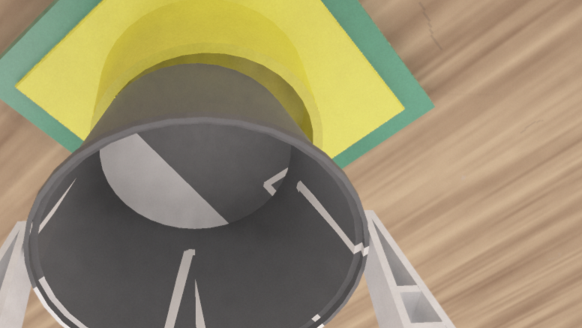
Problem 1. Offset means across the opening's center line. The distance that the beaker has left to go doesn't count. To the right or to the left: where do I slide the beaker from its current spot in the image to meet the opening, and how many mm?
To the right, 3.2 mm
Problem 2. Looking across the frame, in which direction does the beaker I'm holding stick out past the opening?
To the left.
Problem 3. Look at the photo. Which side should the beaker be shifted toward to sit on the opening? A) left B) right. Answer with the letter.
B
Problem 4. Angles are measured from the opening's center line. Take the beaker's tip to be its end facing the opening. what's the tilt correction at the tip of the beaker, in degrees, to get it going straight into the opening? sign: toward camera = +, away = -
+1.8°
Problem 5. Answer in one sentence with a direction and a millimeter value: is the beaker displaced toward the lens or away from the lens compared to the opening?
It is displaced 2.5 mm toward the lens.
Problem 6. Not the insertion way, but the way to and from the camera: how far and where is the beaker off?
2.5 mm too close to the camera
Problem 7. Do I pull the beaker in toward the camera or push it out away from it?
Push it out away from the camera, 2.5 mm.
